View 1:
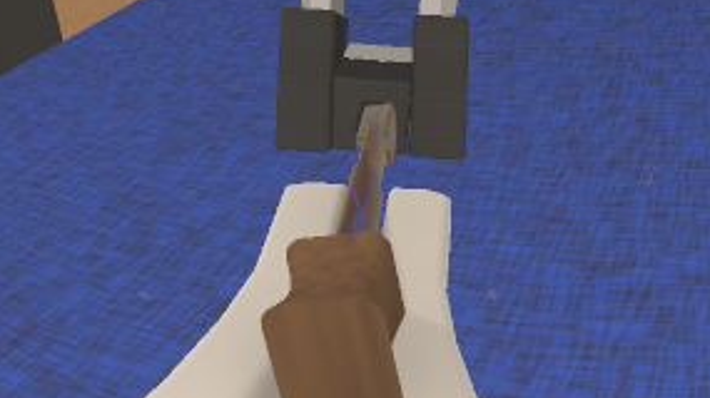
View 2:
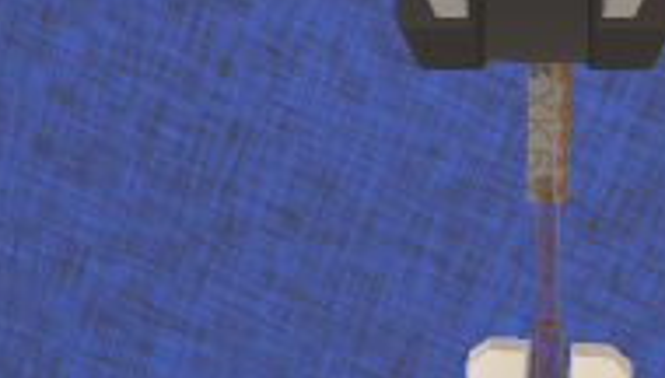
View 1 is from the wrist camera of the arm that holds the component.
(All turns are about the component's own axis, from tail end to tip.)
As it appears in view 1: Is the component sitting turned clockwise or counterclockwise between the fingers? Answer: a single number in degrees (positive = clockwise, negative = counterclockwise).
-10
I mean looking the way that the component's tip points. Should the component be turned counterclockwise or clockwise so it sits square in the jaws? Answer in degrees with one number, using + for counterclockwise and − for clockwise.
-10
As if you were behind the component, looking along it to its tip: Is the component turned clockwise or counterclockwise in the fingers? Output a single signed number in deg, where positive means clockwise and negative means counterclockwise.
-10
